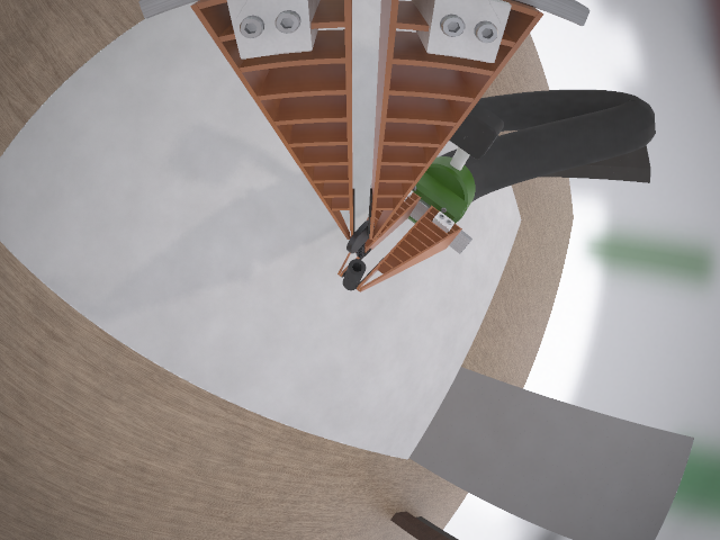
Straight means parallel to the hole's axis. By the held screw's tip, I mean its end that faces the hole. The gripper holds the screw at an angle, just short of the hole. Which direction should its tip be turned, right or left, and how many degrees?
Left, 9 degrees
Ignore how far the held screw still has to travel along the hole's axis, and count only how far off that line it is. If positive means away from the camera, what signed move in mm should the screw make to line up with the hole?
-7.1 mm
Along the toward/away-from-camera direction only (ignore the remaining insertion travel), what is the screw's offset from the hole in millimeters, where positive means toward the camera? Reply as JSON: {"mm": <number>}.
{"mm": -7.1}
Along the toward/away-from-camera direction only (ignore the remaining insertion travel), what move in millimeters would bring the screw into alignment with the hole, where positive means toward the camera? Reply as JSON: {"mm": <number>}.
{"mm": 7.1}
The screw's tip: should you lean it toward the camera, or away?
toward
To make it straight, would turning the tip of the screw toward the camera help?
Yes
